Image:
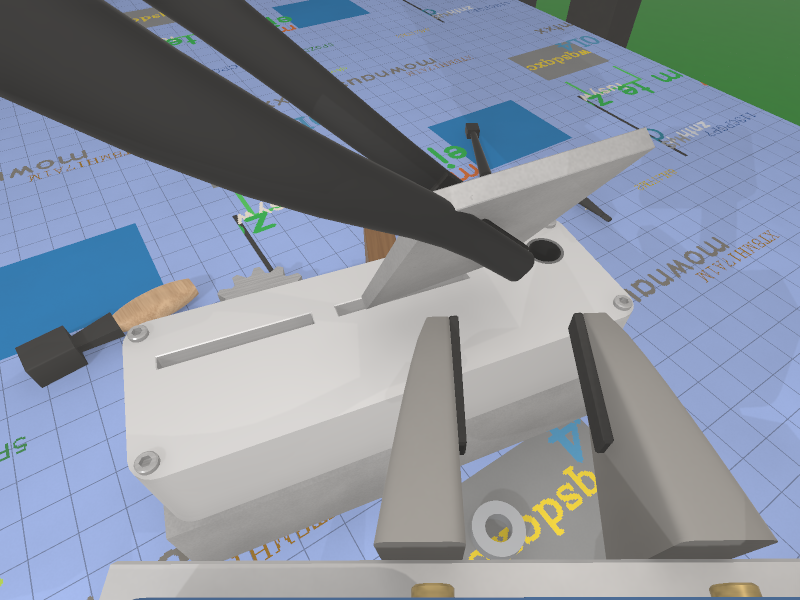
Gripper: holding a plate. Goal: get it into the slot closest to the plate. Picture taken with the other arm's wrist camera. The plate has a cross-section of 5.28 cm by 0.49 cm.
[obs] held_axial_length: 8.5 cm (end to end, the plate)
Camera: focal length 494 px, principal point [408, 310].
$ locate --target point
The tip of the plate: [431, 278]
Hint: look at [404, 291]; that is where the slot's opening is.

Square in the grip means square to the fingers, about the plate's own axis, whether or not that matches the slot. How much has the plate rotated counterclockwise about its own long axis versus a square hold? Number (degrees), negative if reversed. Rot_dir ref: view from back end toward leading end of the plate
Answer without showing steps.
4.4

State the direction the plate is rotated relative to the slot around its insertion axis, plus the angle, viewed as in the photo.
counterclockwise, 4.1°

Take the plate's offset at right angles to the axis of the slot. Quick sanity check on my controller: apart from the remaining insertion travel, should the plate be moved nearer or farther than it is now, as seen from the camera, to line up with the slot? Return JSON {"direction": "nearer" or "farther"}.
{"direction": "farther"}

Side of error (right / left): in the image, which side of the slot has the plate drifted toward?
Right

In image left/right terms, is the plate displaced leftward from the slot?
No

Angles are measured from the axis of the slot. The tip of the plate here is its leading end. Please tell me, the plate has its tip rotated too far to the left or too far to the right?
Too far to the left.

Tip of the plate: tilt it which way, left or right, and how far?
13.6° to the right

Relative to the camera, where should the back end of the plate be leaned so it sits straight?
Away from the camera
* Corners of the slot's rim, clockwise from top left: [334, 305], [464, 268], [470, 277], [338, 315]
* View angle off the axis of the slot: 43.1°
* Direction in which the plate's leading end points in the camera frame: [-0.23, 0.19, 0.95]
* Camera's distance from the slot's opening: 18.7 cm
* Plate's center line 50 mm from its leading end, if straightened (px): [440, 154]
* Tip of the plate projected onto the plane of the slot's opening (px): [430, 297]
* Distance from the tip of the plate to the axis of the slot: 1.0 cm
